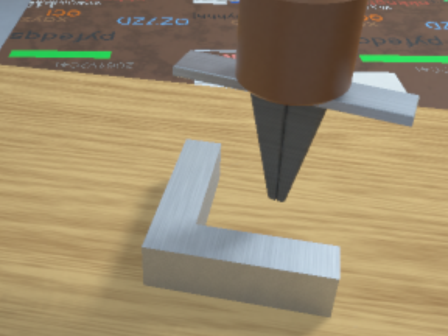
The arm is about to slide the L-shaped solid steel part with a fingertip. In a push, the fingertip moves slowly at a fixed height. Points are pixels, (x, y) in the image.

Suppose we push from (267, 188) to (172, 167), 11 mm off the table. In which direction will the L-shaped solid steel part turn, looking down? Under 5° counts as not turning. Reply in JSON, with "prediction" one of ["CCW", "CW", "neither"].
{"prediction": "CCW"}
